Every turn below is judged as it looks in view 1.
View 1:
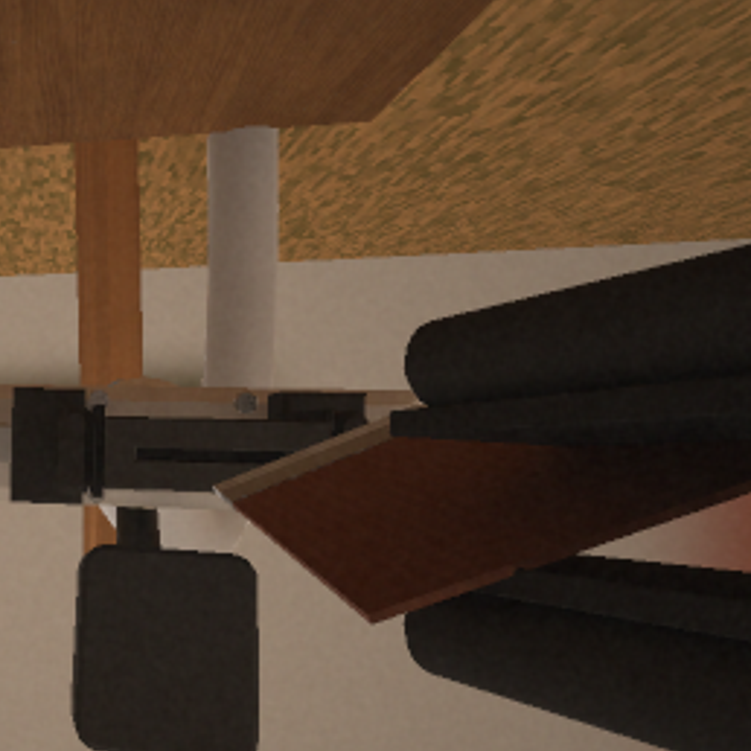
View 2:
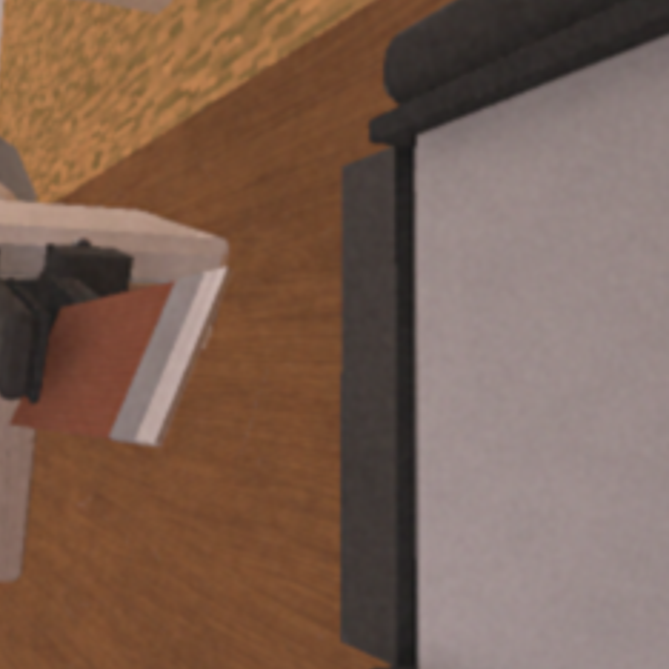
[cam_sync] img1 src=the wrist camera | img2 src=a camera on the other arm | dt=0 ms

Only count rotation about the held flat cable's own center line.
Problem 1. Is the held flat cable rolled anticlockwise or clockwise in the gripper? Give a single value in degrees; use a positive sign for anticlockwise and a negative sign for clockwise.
25
